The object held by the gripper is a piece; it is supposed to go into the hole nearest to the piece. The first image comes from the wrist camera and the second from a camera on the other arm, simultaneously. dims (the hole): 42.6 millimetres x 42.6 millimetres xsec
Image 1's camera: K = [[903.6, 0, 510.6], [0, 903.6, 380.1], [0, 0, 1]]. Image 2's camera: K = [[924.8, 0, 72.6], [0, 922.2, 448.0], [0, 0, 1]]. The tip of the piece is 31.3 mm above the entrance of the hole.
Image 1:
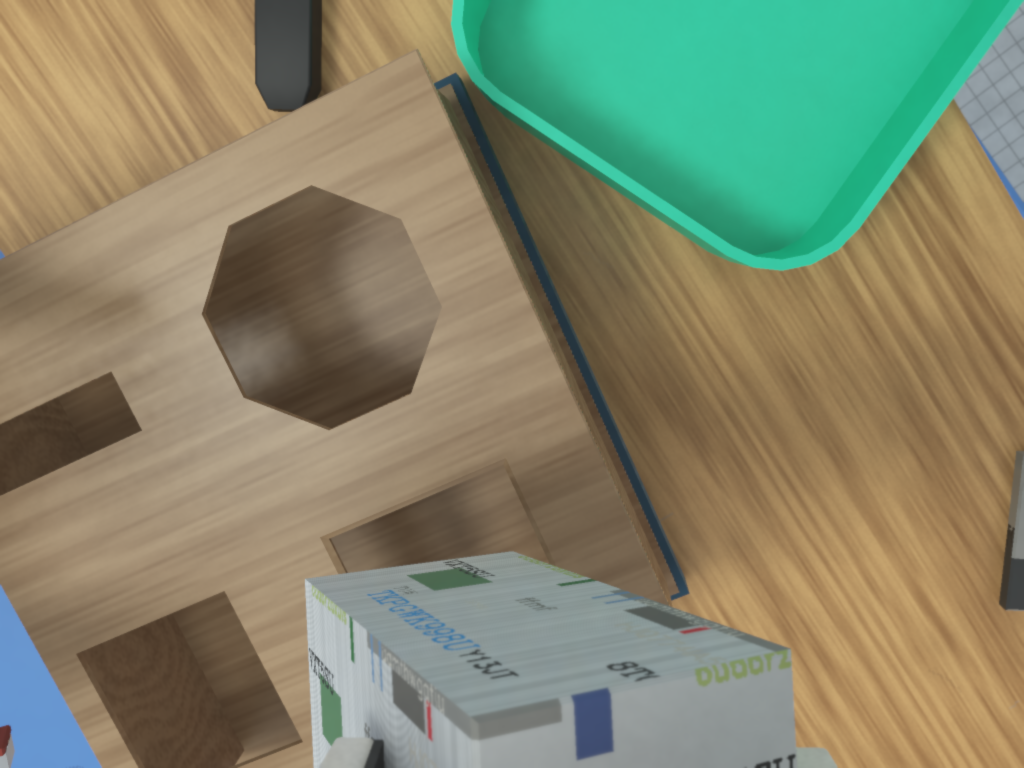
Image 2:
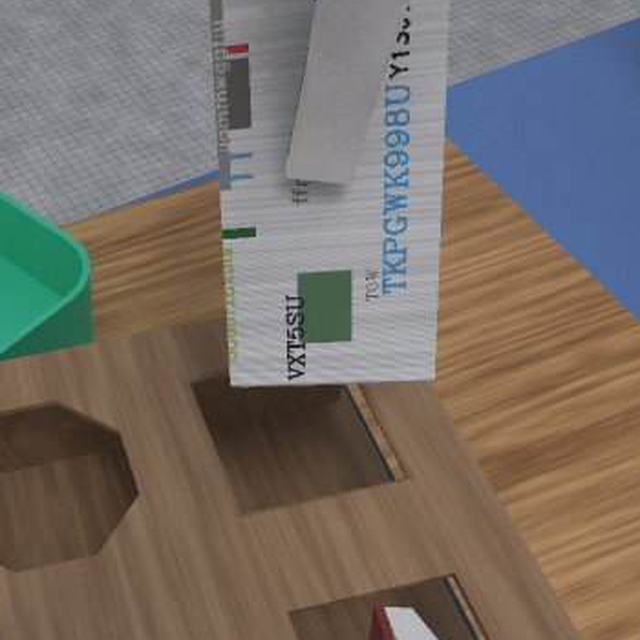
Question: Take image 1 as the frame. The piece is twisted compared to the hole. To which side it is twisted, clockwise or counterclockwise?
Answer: Clockwise

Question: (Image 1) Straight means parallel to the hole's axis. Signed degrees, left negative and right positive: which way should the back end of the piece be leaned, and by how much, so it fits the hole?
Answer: -23.4°

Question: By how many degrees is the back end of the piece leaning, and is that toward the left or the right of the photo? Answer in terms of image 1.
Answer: 23.4°, toward the right.

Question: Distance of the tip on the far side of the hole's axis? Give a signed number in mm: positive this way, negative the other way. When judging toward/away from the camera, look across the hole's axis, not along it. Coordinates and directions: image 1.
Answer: 4

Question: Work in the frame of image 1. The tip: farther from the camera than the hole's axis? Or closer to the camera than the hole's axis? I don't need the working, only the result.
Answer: Farther

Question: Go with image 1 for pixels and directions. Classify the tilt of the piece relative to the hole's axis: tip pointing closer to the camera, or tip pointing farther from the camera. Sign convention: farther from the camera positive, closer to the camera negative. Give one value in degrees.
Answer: 21.2

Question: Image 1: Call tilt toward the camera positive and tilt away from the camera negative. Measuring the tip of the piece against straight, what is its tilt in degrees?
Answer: -21.2°
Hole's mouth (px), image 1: [455, 589]
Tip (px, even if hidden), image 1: [418, 672]
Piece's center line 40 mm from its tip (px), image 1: [506, 745]
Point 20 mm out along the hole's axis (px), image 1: [441, 629]
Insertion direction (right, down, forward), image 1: [0.08, -0.17, 0.98]
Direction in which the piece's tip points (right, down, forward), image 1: [-0.42, 0.03, 0.91]
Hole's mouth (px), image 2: [294, 425]
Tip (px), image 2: [328, 353]
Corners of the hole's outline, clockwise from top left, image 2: [189, 380], [341, 348], [409, 475], [241, 512]
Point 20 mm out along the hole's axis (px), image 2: [306, 375]
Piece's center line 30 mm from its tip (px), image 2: [327, 219]
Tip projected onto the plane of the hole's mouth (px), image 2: [307, 435]
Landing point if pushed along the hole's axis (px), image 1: [443, 603]
